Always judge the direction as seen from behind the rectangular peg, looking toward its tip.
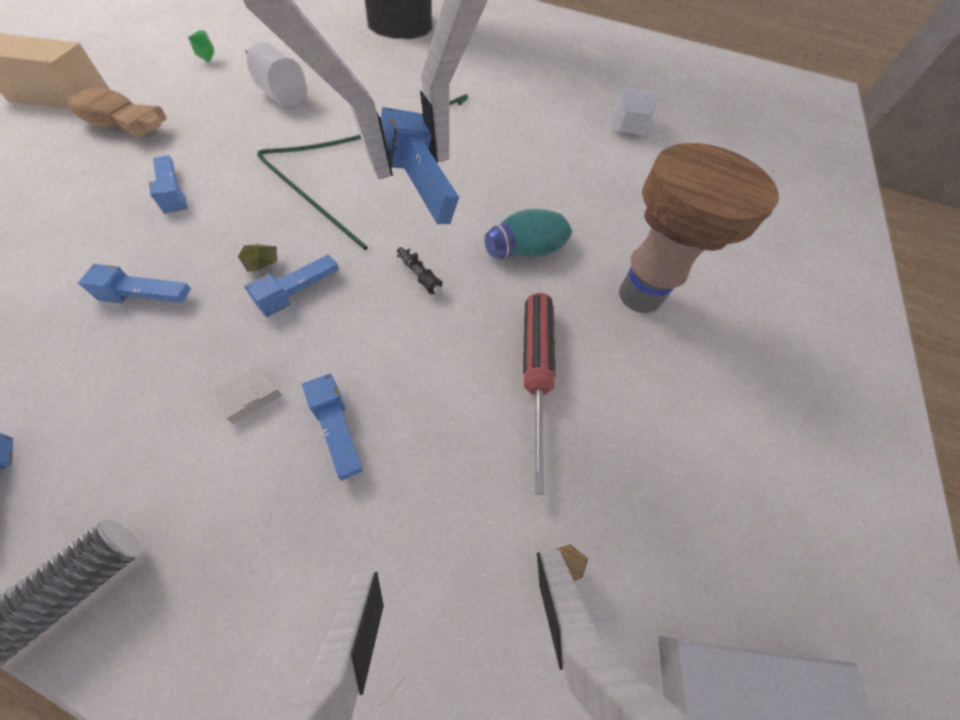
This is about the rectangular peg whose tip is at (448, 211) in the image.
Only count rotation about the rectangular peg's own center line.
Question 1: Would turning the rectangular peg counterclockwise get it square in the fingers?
No
